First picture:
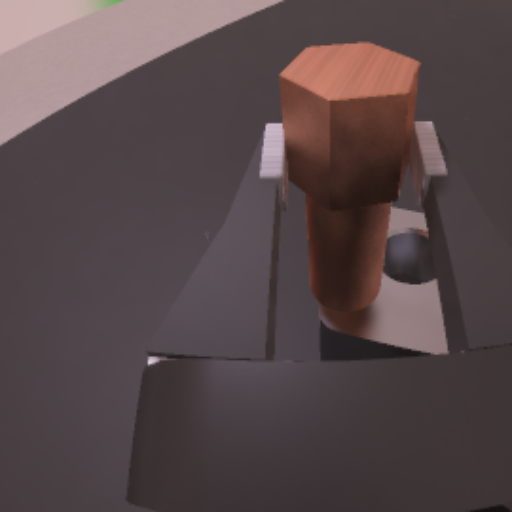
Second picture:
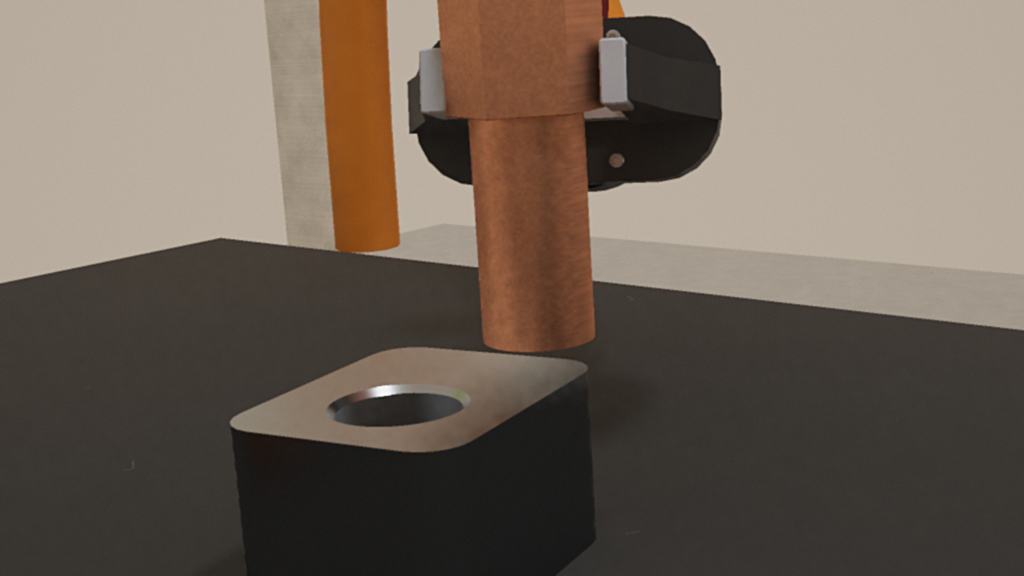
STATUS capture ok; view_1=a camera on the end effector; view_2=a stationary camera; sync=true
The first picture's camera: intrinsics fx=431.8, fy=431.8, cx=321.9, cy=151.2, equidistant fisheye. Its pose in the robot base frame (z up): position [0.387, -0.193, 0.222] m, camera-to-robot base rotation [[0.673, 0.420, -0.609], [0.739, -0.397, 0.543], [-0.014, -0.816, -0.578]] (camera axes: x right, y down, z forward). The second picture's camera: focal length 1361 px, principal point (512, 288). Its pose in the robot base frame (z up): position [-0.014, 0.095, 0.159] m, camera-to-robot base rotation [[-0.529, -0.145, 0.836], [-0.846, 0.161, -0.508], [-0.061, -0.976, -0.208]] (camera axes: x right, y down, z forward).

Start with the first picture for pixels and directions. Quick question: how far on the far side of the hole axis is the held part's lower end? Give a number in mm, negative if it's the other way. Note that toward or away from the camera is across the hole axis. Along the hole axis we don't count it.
-32.4
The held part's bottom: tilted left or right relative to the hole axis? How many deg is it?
0.0 degrees
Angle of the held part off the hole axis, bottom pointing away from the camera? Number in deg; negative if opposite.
0.0
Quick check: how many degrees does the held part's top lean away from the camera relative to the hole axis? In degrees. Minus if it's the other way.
0.0
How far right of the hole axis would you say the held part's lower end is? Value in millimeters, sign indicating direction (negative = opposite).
-29.9
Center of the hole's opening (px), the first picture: (411, 254)
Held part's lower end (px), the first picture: (345, 282)
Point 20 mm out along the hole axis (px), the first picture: (416, 227)
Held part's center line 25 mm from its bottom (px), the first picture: (346, 246)
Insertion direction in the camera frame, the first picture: [0.01, 0.82, 0.58]
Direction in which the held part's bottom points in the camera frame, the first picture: [0.01, 0.82, 0.58]
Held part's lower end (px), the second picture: (539, 337)
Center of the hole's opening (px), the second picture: (398, 404)
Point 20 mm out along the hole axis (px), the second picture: (392, 333)
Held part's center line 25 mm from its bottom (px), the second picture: (534, 251)
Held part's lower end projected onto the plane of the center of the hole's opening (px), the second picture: (541, 376)
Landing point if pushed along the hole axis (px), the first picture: (344, 297)
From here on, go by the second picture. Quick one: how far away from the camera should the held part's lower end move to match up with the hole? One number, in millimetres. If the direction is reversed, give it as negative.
-17.3
